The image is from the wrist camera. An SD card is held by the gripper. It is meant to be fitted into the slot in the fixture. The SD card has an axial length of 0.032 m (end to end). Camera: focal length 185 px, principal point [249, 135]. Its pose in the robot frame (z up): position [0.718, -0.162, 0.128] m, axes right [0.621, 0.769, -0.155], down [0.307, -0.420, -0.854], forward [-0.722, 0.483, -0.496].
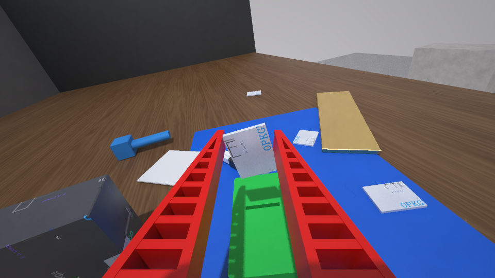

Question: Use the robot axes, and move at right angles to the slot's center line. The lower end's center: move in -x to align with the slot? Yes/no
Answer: yes
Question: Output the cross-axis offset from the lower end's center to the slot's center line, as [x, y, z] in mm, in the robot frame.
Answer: [-4.4, 0.6, 0.0]
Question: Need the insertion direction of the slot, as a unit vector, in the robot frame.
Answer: [0.00, 0.00, -1.00]
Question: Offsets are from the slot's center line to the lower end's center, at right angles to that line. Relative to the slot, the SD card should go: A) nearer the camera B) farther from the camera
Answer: B
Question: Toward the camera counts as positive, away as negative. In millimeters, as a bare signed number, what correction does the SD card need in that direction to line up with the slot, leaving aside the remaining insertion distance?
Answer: -4.0
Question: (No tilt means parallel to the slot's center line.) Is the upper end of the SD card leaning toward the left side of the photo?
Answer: Yes
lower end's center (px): [260, 173]
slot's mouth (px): [262, 206]
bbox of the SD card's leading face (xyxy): [241, 167, 279, 179]
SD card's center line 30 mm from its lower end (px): [244, 132]
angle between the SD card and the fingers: 90°
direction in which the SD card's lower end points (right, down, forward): [0.31, 0.82, 0.48]
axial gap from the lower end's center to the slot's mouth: 34.5 mm
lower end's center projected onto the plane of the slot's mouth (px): [266, 210]
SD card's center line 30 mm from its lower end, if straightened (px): [252, 130]
